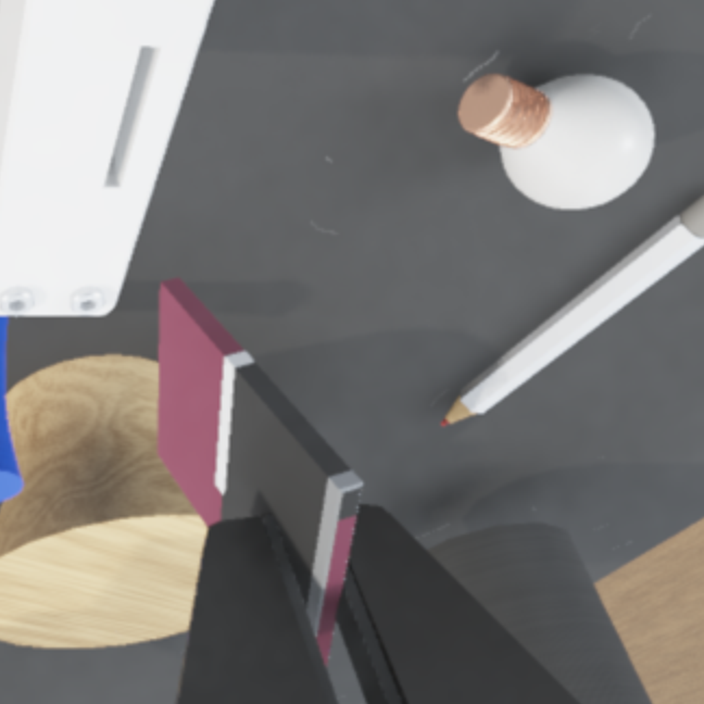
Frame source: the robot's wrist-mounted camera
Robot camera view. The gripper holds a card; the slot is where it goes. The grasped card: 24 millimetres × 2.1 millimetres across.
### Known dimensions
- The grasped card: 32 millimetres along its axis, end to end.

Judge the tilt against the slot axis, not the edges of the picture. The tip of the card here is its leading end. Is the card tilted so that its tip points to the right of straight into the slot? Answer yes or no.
no

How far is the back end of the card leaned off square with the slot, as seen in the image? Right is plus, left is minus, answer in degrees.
17°

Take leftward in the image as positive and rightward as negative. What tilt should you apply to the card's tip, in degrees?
-17°

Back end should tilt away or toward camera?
away

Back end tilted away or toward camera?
toward

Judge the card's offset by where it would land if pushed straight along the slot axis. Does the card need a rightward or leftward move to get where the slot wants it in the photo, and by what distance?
Rightward, 3.0 mm

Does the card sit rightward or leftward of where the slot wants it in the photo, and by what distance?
Leftward, 3.0 mm

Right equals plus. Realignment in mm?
3.0 mm

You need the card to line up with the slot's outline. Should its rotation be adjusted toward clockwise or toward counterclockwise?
It should be adjusted toward clockwise.

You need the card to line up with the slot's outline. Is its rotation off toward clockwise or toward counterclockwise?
It's off toward counterclockwise.
